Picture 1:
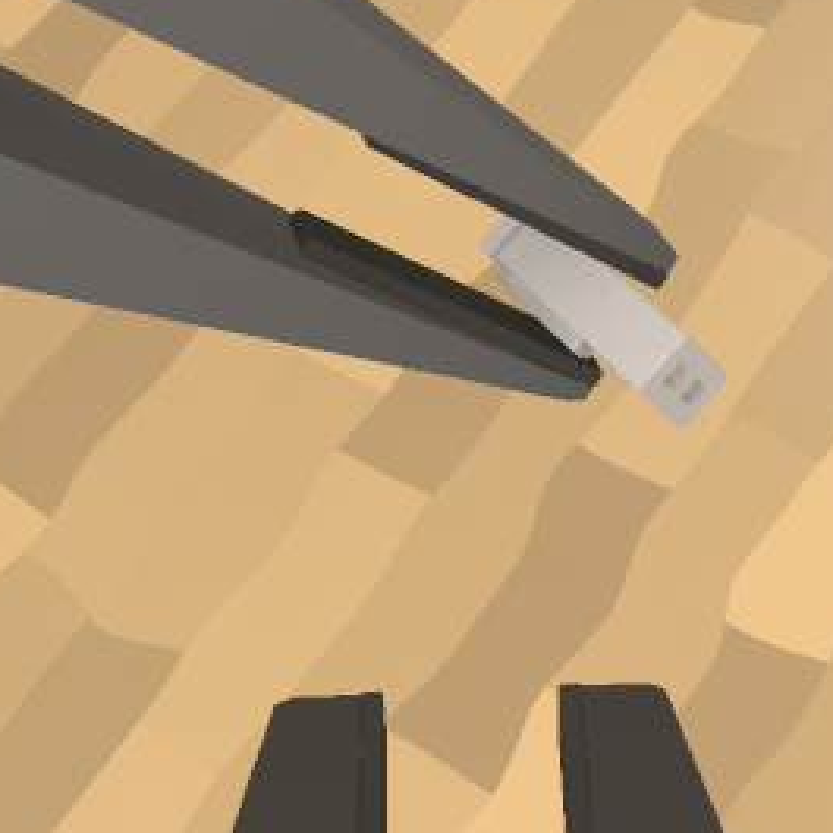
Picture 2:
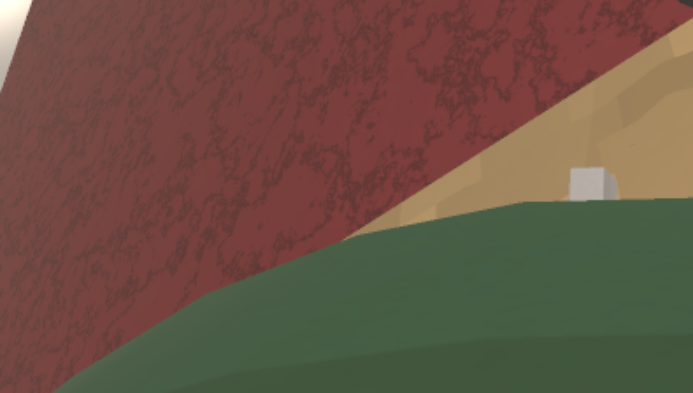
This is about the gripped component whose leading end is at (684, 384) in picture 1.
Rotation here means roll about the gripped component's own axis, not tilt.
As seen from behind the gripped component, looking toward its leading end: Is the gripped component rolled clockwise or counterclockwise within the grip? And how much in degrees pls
17.2° counterclockwise

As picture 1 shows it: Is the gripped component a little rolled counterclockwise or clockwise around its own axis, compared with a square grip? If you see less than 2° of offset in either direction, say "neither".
Clockwise

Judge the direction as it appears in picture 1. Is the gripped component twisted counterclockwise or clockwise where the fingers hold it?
Clockwise
